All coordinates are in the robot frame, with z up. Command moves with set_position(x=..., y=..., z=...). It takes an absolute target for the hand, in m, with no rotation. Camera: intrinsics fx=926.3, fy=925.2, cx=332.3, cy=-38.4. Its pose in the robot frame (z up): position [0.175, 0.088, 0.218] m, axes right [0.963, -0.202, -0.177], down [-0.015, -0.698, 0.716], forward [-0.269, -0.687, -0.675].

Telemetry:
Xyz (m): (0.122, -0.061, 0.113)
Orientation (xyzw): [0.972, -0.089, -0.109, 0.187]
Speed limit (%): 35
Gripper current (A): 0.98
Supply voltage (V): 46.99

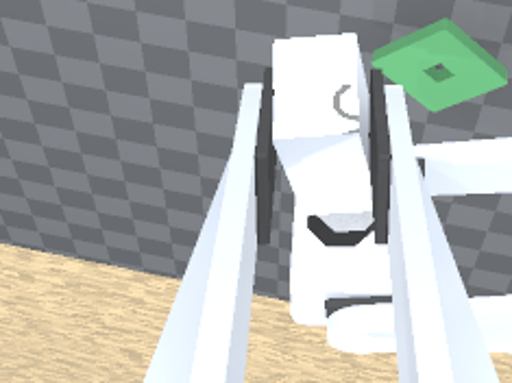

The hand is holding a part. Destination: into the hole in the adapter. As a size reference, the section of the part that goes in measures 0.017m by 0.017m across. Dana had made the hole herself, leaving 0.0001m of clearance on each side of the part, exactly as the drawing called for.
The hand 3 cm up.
set_position(x=0.122, y=-0.061, z=0.143)
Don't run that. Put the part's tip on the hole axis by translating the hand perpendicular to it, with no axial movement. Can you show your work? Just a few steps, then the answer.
Now at (0.122, -0.061, 0.113)
Move by (-0.004, 0.000, -0.013)
x: 0.122 - 0.004 = 0.118
y: -0.061 + 0.000 = -0.061
z: 0.113 - 0.013 = 0.100
So: set_position(x=0.118, y=-0.061, z=0.100)
